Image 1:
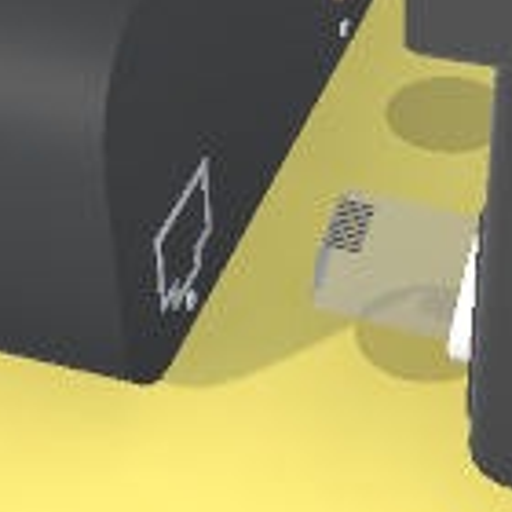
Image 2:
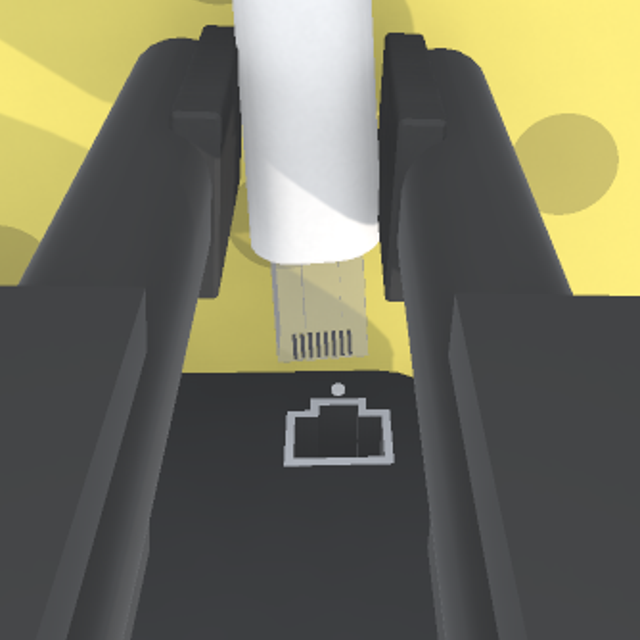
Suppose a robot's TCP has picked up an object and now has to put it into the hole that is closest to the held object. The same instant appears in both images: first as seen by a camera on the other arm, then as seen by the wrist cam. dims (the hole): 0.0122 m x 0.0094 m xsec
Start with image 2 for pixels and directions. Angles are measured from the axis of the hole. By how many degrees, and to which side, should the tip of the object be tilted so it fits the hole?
4° to the left
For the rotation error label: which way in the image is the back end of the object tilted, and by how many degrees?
Left, 4°
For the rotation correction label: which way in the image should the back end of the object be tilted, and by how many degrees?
Right, 4°
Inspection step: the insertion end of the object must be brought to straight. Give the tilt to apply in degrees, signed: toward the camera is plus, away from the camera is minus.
-5°
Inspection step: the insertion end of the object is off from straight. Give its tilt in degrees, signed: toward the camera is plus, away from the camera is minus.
5°
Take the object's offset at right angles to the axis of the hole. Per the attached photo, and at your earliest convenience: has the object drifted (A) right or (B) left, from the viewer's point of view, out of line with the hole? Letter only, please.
B
